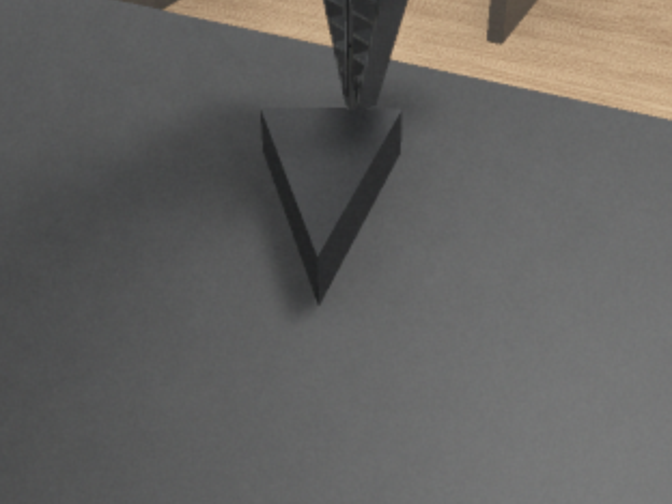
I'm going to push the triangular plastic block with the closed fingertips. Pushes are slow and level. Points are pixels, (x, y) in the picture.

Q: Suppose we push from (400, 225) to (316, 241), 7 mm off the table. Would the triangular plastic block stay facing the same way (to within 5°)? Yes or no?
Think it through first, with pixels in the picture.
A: In the picture, it goes mostly left.
The center of mass is at (327, 173). Projected to the push's height, it's at (327, 184).
The push's line passes below the center of mass.
Pushing left, below the center of mass, turns it clockwise.
Answer: No
